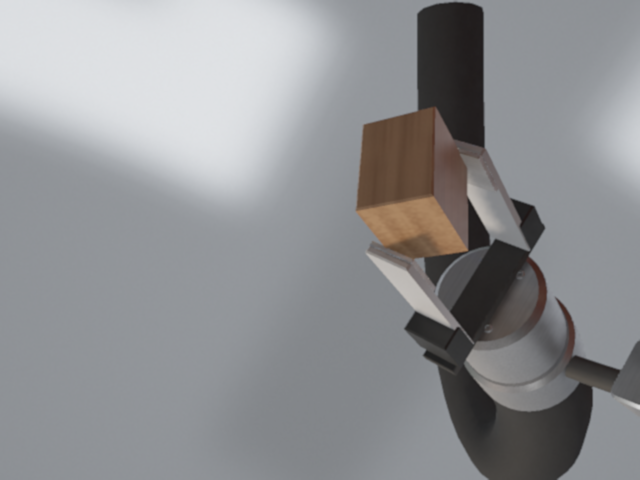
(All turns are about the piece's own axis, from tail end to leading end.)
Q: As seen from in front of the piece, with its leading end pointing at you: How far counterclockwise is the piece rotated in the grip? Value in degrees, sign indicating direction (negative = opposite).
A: 32
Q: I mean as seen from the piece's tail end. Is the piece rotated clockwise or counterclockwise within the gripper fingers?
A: clockwise
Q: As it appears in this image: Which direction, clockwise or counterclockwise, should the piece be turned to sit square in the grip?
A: clockwise
